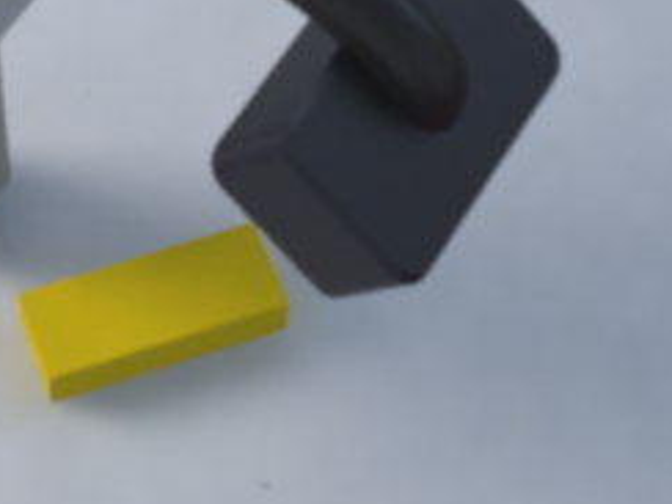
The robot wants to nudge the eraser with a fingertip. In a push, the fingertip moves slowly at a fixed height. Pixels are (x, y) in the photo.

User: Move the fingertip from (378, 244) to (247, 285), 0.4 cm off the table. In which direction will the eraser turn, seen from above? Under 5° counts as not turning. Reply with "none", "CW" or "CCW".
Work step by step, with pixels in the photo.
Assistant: In the photo, it goes mostly left.
The center of mass is at (153, 311).
The push's line passes through the center of mass.
Pushing left, through the center of mass, slides it with almost no turn.
Answer: none
